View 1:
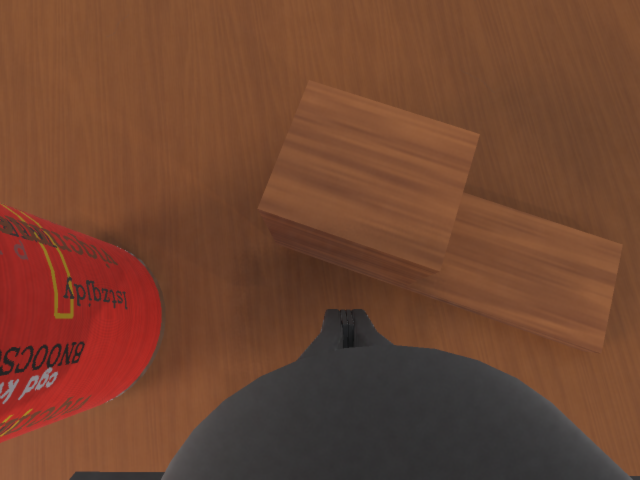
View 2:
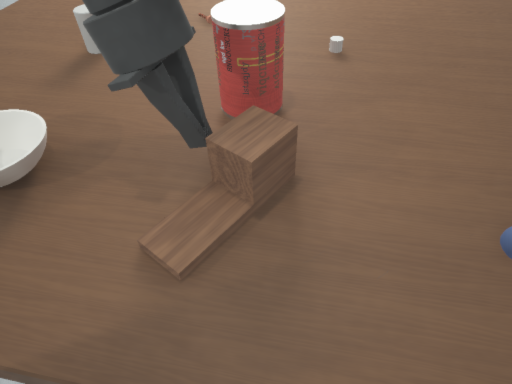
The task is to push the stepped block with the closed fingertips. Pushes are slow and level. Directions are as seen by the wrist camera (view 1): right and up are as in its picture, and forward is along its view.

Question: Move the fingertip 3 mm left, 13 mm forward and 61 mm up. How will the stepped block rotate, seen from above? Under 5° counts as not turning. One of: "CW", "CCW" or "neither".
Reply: CW

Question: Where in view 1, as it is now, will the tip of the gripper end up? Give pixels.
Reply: (334, 184)

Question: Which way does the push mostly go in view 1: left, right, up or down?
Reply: up

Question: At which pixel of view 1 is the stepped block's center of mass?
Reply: (394, 213)

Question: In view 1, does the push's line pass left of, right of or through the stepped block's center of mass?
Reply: Left of it

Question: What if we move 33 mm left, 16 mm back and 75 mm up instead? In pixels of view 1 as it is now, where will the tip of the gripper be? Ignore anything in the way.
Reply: (251, 131)

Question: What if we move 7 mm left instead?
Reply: (326, 337)
